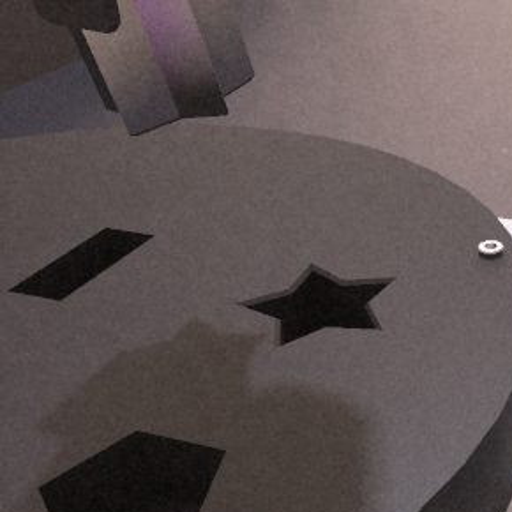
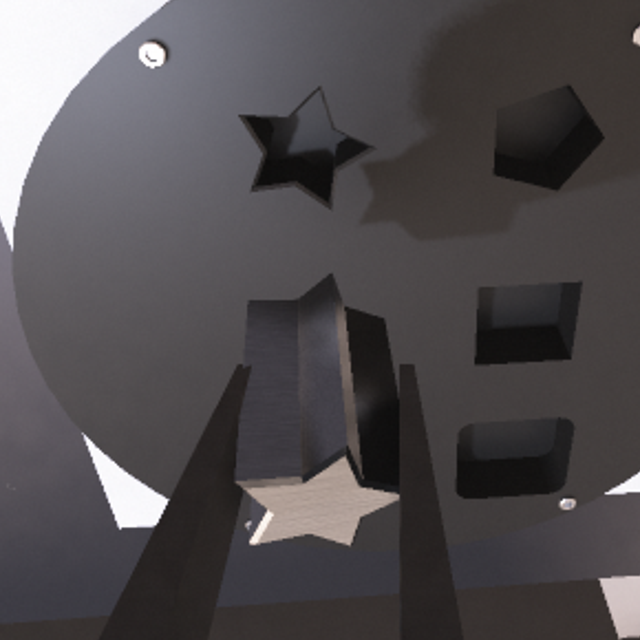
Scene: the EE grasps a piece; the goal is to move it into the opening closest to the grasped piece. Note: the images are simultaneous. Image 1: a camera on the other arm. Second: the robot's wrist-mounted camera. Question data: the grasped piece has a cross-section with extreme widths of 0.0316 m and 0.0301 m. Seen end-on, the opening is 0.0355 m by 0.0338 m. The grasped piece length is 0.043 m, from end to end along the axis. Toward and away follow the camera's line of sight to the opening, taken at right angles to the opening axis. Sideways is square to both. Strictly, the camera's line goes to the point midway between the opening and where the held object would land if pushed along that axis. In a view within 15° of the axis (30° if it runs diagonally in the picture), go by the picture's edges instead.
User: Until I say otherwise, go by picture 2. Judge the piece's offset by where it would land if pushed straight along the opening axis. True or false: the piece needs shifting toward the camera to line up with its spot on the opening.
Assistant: True
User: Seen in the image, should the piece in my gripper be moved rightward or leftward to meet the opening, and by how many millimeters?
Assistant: Leftward, 7.7 mm
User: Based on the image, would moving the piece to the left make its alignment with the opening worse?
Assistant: No
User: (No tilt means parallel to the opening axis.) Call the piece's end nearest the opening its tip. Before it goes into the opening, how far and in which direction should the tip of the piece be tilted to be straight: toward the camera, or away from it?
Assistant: 4° away from the camera
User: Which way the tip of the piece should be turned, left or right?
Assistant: It should be turned to the right.
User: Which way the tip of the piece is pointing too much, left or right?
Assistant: It points too much to the left.
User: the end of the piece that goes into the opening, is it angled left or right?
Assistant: left
